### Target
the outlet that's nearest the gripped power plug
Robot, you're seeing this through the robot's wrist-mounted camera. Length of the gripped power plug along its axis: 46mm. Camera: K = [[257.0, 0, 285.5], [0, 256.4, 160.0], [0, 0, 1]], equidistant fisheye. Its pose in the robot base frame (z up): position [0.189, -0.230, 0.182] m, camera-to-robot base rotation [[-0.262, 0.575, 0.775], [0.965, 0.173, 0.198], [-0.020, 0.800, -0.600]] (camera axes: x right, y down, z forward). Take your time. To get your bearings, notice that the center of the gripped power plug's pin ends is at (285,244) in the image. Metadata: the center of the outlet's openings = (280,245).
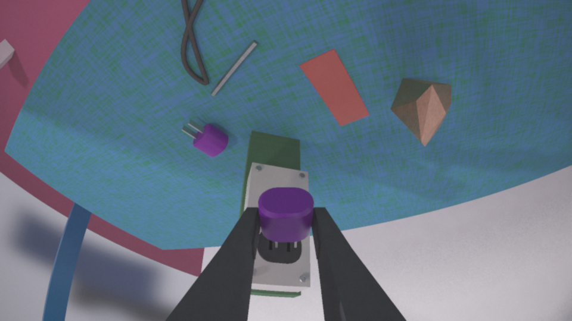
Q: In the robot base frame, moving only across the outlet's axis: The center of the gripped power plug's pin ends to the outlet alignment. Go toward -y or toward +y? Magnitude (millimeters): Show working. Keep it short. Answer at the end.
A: Move to the right ≈ -3.2 mm, along [0.00, 1.00, -0.02]
Move toward the bottom of the picture ≈ 0.2 mm, along [0.00, 0.02, 1.00]
y: -3.2 × 1.0 + 0.2 × 0.02 = -3.2 mm
Final answer: 3.2 mm -y

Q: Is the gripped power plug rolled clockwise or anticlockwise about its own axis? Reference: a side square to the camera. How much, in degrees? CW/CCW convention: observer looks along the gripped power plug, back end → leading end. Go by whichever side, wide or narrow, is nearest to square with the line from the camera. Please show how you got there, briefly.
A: Across its leading end, its midline runs from (275,244) to (296,244)
Square to the camera, that would run from (275,244) to (296,244)
So it's rolled about 0°
Final answer: 0 degrees

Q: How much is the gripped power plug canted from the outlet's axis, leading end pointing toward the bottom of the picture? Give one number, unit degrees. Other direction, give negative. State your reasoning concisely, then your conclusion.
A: Leading end at (285,244)
30 mm back along its center line: (285,217)
If it were straight, that would be at (299,228)
The difference has a component of 11.8 px toward the top of the picture
At about 1.55 px/mm, that's 11.8 / 1.55 = 7.6 mm
Its back end leans asin(7.6 / 30) = 15° that way, so its leading end points toward the bottom of the picture
Final answer: +15

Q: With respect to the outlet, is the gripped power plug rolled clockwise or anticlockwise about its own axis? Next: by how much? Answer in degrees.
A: 1 degree clockwise

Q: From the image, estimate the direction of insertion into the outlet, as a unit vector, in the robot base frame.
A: [1.00, 0.00, 0.00]

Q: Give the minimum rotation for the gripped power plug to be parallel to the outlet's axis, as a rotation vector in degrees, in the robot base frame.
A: [0, 15, -15]

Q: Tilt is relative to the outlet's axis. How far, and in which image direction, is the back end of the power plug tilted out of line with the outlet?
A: 15° to the left

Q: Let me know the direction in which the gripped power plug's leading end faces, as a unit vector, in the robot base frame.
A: [0.93, 0.26, 0.25]

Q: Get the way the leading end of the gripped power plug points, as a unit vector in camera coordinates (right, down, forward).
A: [0.00, 0.78, 0.63]

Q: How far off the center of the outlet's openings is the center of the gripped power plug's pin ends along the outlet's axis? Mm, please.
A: 3.9 mm

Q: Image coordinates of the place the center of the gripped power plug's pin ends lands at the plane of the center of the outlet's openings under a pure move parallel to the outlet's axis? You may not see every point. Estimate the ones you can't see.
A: (284,245)

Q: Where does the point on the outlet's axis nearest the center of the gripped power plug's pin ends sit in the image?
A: (281,244)
